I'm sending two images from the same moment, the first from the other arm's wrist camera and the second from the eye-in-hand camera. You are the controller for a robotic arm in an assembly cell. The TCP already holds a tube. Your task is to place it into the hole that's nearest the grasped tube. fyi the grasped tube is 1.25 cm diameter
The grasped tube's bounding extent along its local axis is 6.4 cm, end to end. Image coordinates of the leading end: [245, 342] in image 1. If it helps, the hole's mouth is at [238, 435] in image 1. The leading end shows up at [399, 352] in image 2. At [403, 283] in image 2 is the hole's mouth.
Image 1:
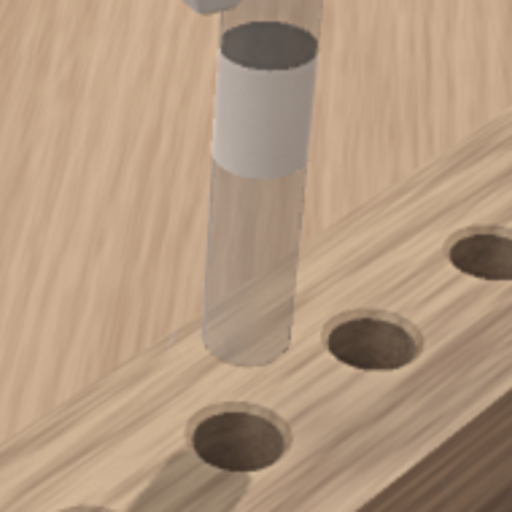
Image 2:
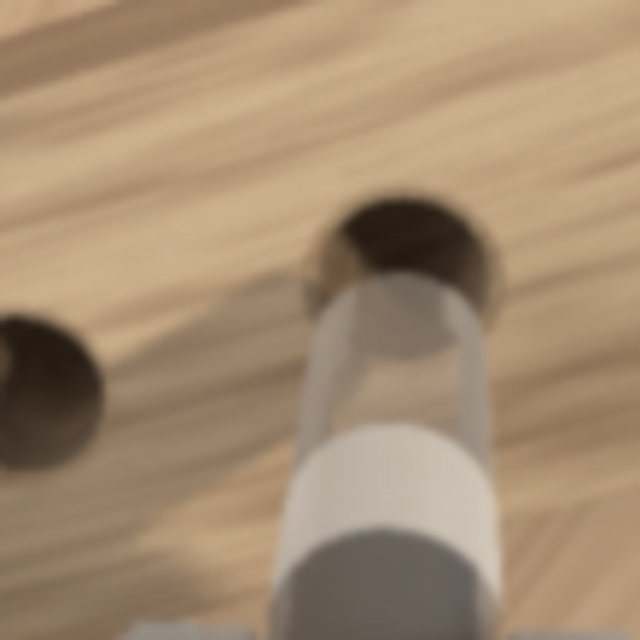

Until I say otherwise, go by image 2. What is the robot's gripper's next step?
It's lined up and straight, so guide it straight in.
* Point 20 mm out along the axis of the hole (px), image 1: [246, 329]
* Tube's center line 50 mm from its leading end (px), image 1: [269, 30]
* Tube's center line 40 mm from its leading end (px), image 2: [388, 574]
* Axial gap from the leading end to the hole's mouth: 17.5 mm
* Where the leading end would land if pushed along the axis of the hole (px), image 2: [403, 281]
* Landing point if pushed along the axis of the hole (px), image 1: [237, 435]
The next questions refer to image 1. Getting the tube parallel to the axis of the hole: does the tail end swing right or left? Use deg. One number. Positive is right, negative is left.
0
